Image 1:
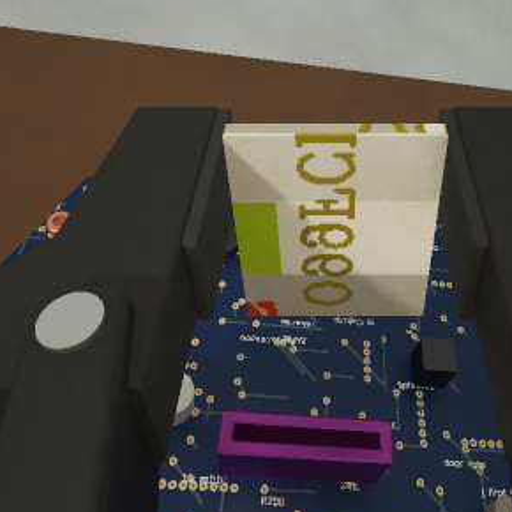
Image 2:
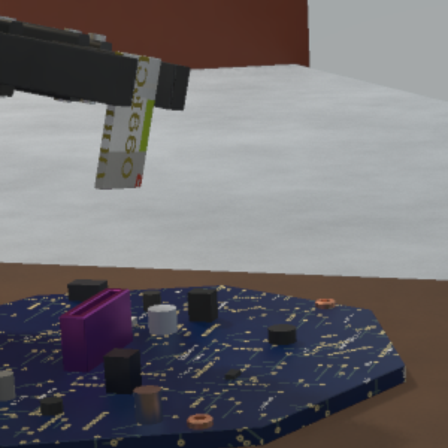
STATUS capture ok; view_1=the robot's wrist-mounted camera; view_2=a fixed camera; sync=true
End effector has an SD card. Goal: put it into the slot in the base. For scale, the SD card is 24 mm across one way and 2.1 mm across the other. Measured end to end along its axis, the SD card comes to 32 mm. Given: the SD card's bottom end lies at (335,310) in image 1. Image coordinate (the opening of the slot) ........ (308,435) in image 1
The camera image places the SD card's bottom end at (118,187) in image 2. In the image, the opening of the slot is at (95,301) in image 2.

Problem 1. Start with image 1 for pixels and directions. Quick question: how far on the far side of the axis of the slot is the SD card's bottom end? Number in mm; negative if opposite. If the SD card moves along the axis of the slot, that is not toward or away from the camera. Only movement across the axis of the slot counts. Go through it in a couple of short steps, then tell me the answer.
Image 1: lower end at (335,310), slot at (308,435)
Image 2: lower end at (118,187), slot at (95,301)
Let g be the gap along the axis, d the offset away from image 1's camera, and s the offset to the right in image 1
s ≈ -2.7 mm
In image 1 it looks 15.3 mm out along the axis: 0.28 g + 0.96 d + 0.04 s = 15.3
In image 2 it looks 27.0 mm out along the axis: 0.97 g - 0.17 d - 0.18 s = 27.0
Solving: g = 28.7 mm, d = 7.7 mm
Final answer: +7.7
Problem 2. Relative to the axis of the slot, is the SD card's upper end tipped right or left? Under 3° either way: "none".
Left
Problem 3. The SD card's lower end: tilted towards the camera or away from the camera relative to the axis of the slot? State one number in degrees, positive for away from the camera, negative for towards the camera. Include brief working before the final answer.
Lower end at (335,310)
30 mm back along its center line: (335,142)
If it were straight, that would be at (380,179)
The difference has a component of 23.6 px away from the camera
At about 7.19 px/mm, that's 23.6 / 7.19 = 3.3 mm
Its upper end leans asin(3.3 / 30) = 6° that way, so its lower end points towards the camera
Final answer: -6
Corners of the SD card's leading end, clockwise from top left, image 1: (250,303), (420,303), (422,316), (248,316)
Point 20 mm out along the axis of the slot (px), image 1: (325,393)
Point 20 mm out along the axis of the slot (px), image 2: (89,222)
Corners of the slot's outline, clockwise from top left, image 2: (69,314), (110,289), (119,290), (79,314)
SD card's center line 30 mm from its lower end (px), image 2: (137,63)
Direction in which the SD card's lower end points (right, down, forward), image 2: [-0.19, 0.97, 0.16]
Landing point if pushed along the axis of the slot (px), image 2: (126,303)
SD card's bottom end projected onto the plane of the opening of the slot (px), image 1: (310,384)
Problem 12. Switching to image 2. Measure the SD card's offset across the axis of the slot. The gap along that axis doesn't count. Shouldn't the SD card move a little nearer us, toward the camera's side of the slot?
No
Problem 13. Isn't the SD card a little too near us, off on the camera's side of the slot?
Yes
